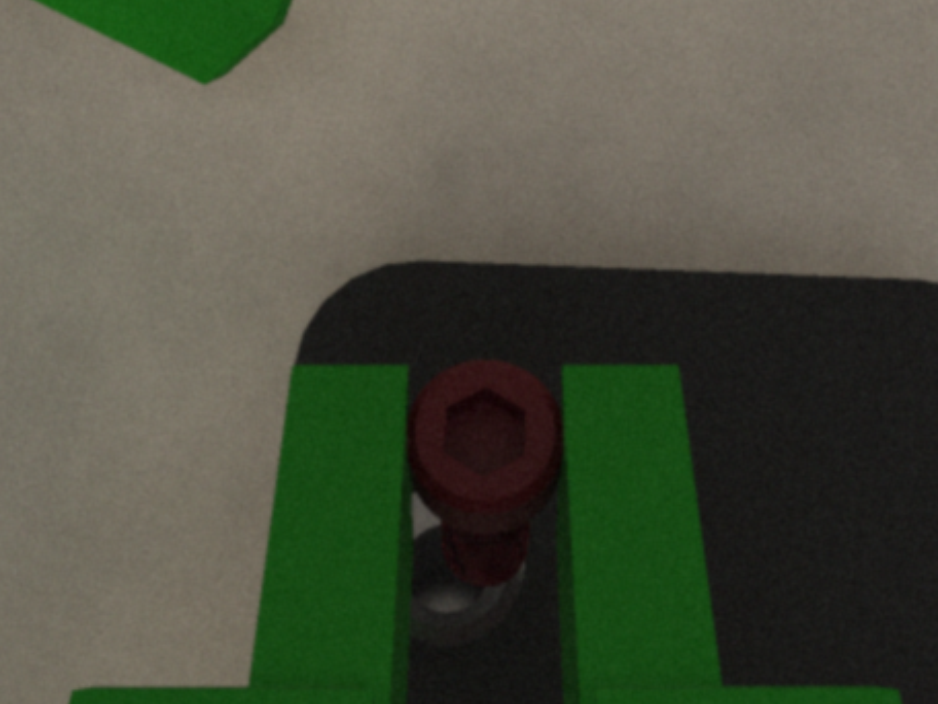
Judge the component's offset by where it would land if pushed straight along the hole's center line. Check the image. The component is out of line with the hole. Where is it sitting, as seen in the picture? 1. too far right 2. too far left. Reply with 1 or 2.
1
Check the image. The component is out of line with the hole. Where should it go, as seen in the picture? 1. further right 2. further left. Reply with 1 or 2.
2
